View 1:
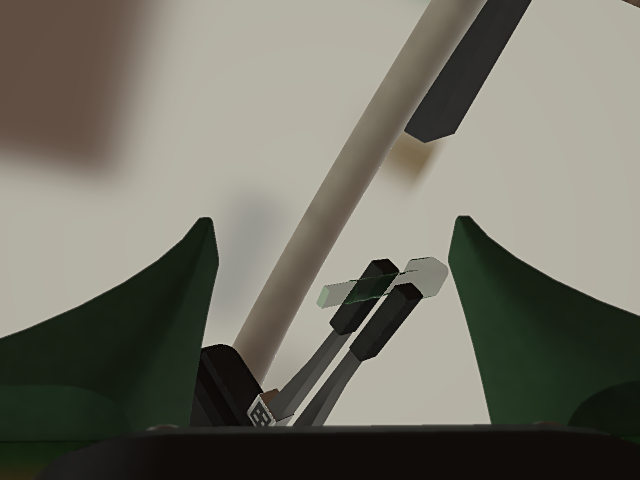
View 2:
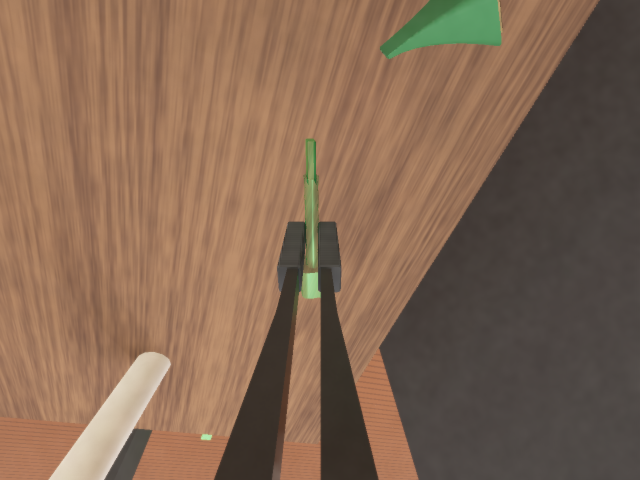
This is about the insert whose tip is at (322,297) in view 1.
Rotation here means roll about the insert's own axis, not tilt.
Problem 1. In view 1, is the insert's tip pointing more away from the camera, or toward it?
Toward
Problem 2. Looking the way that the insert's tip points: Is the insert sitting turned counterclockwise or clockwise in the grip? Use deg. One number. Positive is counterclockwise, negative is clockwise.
-10
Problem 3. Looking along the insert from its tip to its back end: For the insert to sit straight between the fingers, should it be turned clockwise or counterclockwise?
Clockwise
